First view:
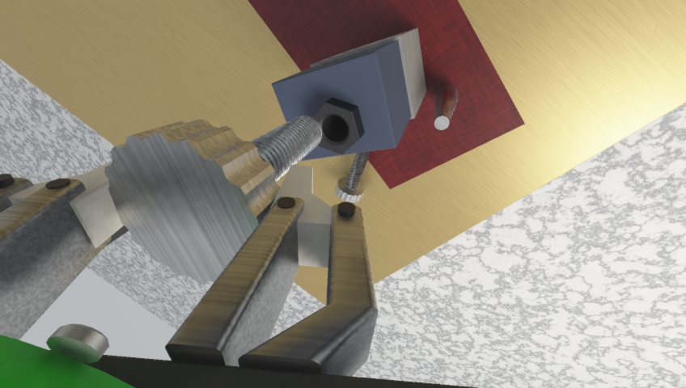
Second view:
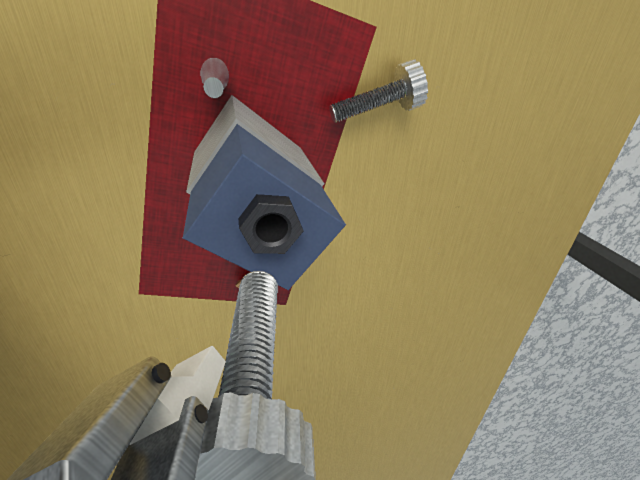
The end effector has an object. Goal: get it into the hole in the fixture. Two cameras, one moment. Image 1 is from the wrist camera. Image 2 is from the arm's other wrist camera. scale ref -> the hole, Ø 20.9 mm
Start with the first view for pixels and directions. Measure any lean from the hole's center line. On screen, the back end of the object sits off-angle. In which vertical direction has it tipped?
Up
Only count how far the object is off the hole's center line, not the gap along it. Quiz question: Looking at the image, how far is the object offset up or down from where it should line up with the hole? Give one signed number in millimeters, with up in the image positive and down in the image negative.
+15.0 mm
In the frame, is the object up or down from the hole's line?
It's up from the line in the frame.
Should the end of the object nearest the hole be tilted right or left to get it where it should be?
right
